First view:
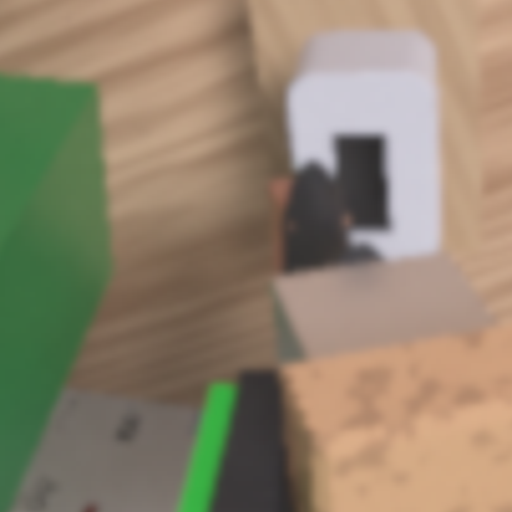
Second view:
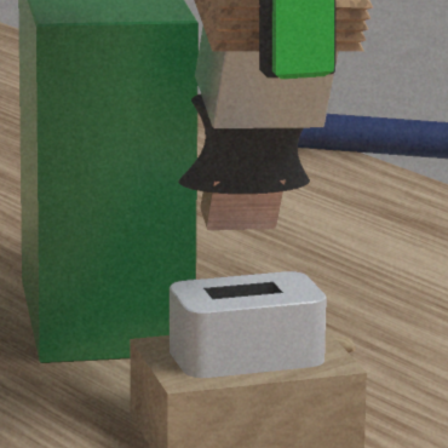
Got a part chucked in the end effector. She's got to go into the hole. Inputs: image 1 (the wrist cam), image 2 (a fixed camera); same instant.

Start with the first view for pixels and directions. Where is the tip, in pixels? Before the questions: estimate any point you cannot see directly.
(297, 229)

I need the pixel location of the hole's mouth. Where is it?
(362, 184)

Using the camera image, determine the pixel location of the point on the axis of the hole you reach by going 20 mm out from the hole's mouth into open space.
(353, 250)

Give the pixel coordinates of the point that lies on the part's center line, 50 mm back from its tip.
(398, 421)

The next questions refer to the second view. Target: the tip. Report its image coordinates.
(237, 220)

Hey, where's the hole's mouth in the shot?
(243, 290)

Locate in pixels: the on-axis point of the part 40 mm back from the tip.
(261, 87)

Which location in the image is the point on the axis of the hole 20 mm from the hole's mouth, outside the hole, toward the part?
(244, 212)

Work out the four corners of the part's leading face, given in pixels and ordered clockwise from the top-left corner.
(201, 211), (267, 209), (273, 229), (207, 230)

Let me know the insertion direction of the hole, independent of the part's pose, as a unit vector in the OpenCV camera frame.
[-0.03, 0.96, 0.28]

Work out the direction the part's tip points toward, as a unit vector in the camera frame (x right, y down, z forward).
[-0.17, 0.81, 0.56]

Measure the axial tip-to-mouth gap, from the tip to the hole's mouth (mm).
15 mm

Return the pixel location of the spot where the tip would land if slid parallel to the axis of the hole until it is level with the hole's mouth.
(236, 278)

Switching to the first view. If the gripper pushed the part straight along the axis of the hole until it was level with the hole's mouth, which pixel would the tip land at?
(308, 180)

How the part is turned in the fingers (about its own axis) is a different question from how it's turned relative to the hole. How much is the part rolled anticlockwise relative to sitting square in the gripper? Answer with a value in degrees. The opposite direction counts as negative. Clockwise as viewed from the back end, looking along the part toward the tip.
0

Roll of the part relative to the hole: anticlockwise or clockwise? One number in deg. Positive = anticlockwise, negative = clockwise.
-3

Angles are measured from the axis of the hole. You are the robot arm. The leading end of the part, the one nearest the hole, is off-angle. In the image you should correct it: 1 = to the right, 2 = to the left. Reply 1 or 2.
1

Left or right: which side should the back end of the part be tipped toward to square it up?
Left

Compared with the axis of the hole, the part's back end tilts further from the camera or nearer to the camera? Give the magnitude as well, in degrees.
Nearer, 7 degrees

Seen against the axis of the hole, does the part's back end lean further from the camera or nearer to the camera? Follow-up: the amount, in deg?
Nearer, 7 degrees
